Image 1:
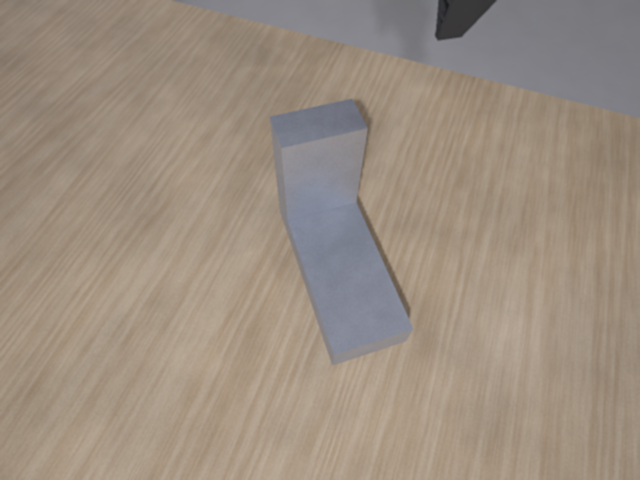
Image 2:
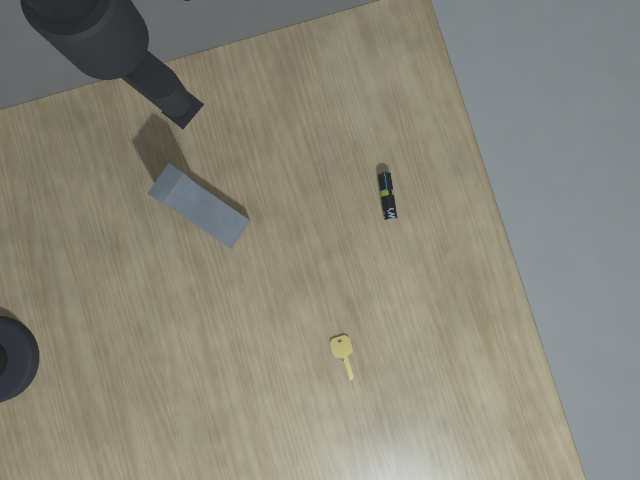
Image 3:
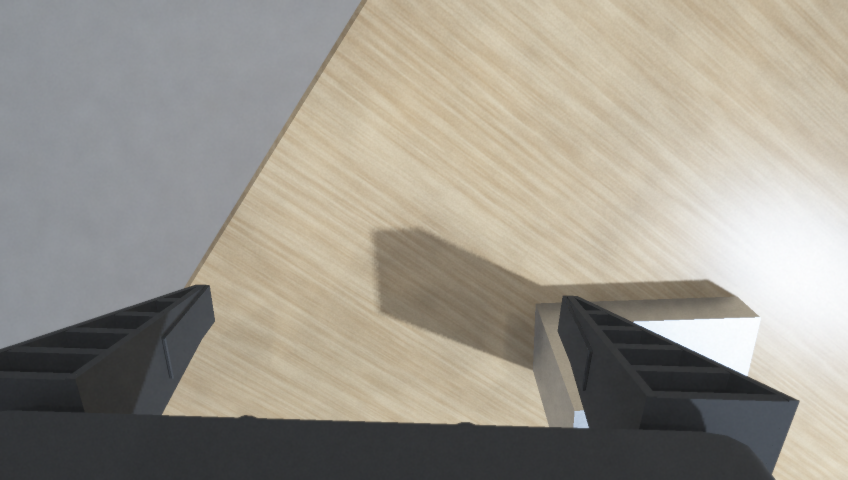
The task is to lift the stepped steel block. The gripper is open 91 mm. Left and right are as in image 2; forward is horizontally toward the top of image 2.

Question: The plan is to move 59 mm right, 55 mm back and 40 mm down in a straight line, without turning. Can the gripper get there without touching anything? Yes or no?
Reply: Yes
